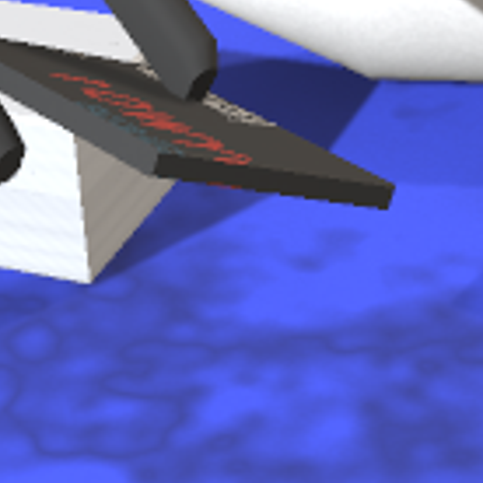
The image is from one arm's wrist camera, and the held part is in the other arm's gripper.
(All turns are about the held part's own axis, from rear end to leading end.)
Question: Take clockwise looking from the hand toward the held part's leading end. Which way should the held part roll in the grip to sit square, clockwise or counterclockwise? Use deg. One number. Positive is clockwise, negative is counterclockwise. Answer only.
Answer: +28

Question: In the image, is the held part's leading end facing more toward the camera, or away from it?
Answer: toward

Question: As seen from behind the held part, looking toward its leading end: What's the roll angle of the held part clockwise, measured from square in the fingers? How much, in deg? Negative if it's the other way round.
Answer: -28

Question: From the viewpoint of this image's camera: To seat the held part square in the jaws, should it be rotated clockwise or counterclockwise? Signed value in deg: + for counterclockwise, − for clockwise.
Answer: +28
